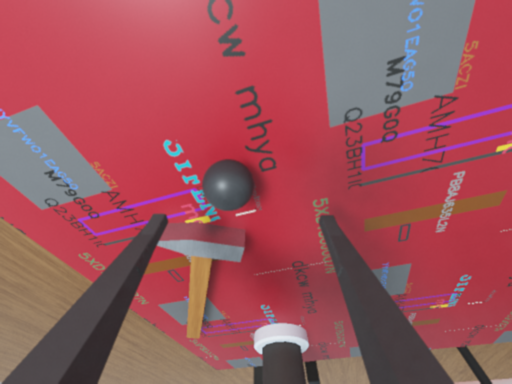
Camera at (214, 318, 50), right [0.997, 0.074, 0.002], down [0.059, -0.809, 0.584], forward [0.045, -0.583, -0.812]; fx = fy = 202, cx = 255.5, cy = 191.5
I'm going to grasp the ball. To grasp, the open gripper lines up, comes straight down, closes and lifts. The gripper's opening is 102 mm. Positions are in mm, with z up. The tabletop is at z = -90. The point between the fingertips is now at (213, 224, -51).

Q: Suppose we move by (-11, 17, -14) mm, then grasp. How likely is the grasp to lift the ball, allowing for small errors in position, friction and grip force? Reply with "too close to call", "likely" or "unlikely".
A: too close to call
